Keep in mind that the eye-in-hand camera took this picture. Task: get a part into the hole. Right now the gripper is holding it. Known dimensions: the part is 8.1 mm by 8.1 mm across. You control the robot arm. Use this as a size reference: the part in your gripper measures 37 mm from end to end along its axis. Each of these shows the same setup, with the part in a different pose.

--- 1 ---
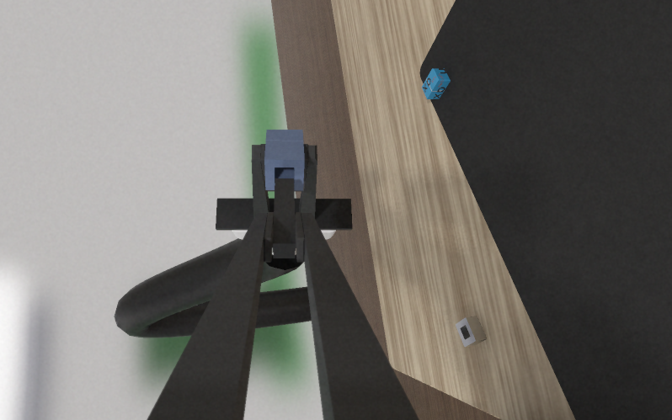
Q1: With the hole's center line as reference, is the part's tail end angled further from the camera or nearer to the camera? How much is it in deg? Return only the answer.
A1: 0.0°
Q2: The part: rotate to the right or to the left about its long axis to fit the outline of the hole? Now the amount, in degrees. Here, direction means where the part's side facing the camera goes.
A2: 0.0°
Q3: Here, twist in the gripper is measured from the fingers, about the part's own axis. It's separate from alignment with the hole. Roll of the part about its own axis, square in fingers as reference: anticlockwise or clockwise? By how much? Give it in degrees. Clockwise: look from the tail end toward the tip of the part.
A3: 0.0°
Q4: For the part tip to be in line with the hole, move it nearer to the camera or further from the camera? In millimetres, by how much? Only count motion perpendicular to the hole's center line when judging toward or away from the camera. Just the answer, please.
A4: 0.0 mm
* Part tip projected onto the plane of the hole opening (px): (284,175)

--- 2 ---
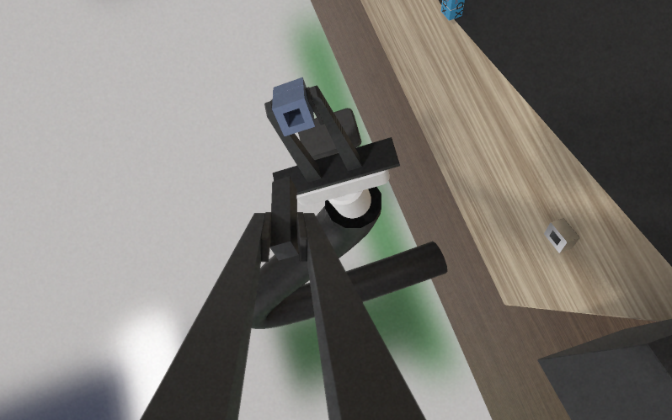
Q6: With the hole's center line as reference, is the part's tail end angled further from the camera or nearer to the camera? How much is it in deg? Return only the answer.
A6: 0.0°
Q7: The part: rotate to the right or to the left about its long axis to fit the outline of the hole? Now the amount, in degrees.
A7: Right, 2.1°
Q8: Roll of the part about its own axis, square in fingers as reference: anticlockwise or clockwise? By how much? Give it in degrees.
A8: Anticlockwise, 23.2°
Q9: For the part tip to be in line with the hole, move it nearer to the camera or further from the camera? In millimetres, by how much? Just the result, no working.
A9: Nearer, 5.3 mm
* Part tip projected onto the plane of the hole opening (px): (284,127)

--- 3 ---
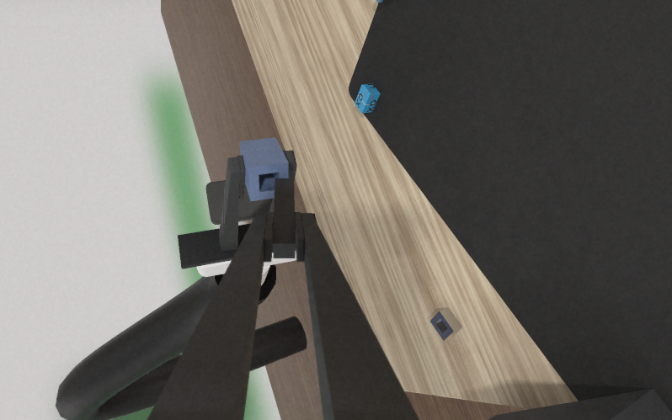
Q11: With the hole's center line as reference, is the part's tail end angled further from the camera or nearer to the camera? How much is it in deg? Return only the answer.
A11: Further, 1.9°
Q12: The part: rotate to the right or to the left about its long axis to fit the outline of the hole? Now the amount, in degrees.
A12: 0.0°
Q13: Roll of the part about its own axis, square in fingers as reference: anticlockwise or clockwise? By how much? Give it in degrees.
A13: 0.0°
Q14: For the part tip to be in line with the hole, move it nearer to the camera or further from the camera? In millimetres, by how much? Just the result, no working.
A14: Nearer, 2.7 mm
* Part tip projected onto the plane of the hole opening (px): (282,182)

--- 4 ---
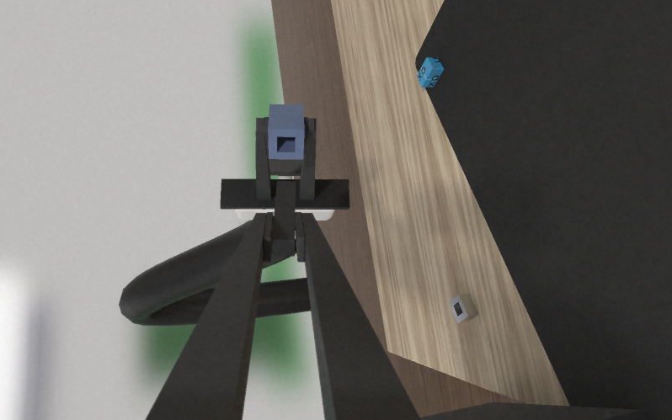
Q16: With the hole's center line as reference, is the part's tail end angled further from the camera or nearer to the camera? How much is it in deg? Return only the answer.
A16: Nearer, 5.0°
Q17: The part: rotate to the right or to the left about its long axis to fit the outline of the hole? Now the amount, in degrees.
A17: Right, 0.6°
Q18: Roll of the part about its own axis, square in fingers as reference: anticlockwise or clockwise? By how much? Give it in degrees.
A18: Anticlockwise, 0.5°
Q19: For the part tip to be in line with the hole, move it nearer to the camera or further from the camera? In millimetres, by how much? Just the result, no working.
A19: Nearer, 3.4 mm
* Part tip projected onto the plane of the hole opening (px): (286,150)

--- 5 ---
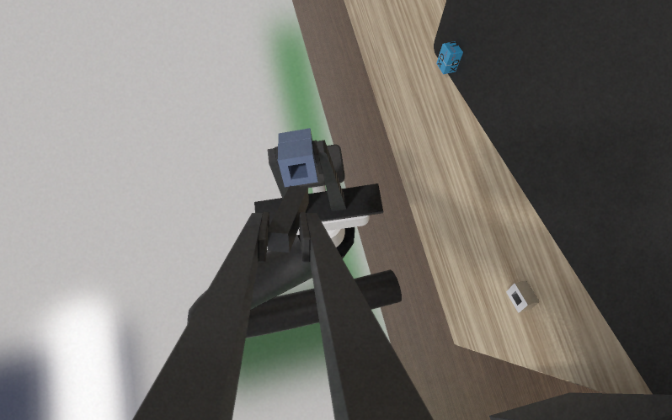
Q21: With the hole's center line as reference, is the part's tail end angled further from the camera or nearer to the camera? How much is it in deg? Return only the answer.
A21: Nearer, 13.1°
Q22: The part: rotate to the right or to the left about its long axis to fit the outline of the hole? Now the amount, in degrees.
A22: Left, 5.9°
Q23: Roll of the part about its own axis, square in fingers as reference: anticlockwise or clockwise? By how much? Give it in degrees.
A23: Anticlockwise, 4.2°
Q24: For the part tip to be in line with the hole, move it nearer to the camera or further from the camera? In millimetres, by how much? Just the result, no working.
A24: Further, 7.2 mm
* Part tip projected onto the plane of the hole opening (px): (297,159)

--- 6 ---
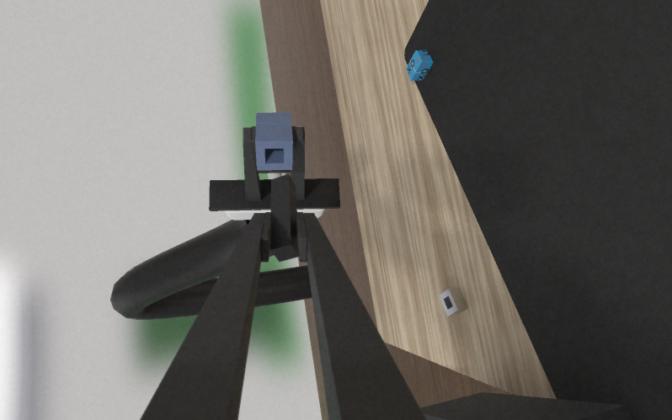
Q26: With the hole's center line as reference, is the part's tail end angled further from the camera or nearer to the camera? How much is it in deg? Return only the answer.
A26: Further, 1.8°
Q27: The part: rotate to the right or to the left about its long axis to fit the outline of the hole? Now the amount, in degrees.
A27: Right, 23.3°
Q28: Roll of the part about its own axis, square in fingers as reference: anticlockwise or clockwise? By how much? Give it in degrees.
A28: Anticlockwise, 23.3°
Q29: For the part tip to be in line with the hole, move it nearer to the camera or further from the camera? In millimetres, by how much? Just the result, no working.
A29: Further, 2.6 mm
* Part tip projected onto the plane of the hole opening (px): (282,151)

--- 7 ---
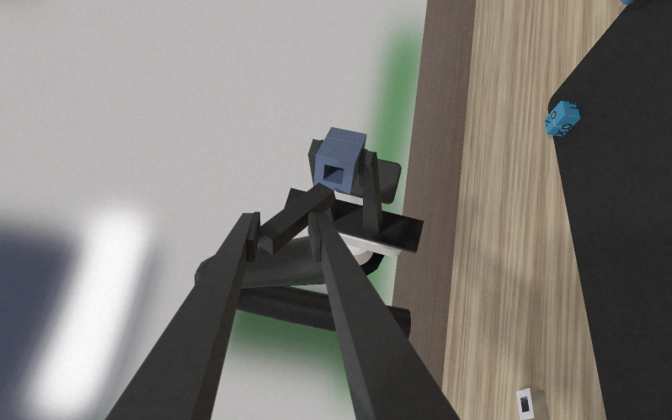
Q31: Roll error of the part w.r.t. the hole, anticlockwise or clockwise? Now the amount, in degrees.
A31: 0.0°
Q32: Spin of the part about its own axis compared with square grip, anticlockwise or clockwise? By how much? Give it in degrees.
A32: Clockwise, 0.1°
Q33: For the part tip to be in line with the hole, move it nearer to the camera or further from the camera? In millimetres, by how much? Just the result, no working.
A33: Nearer, 1.5 mm
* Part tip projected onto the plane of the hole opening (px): (333,177)

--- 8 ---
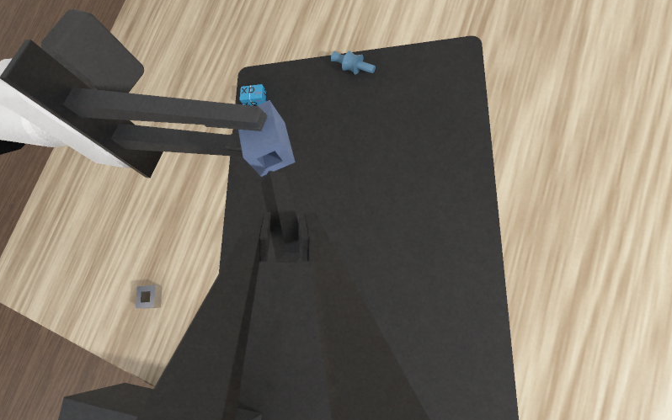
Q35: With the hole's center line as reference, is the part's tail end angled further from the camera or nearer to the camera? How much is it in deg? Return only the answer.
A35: Nearer, 0.6°
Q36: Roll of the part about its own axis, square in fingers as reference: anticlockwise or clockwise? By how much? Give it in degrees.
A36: Clockwise, 28.1°
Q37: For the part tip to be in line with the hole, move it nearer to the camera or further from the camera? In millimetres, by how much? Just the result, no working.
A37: Further, 1.5 mm
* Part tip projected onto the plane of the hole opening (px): (269,157)
